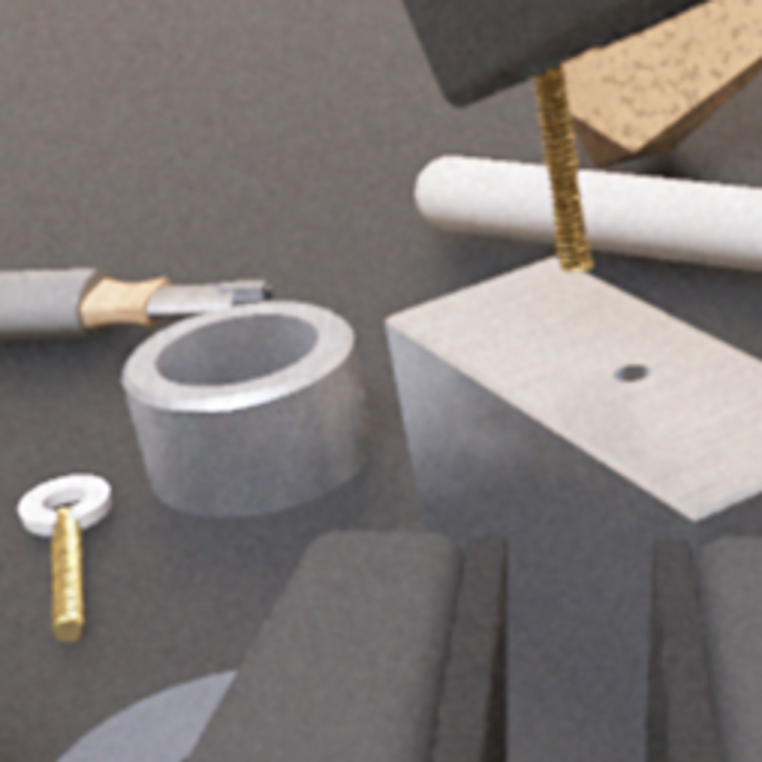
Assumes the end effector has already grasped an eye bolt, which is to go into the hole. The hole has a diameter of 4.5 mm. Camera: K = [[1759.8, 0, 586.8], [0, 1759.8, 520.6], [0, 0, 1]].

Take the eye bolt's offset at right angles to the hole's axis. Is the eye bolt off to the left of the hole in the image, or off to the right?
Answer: It's off to the left.
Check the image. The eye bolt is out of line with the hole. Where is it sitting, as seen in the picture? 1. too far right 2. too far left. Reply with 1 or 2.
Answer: 2
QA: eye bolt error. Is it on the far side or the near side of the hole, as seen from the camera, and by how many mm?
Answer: Far side, 11.5 mm
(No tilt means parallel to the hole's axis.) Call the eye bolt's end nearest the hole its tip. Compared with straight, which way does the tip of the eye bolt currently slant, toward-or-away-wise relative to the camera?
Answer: Toward the camera
